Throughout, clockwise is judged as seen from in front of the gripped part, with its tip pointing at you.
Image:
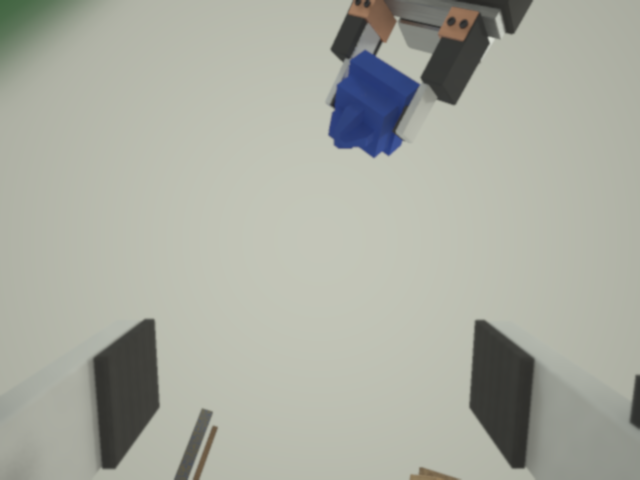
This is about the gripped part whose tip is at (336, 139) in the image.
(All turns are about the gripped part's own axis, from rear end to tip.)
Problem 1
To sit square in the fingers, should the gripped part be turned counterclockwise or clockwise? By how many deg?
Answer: Counterclockwise, 15°

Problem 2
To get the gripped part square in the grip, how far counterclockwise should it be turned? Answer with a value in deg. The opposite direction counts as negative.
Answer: 15
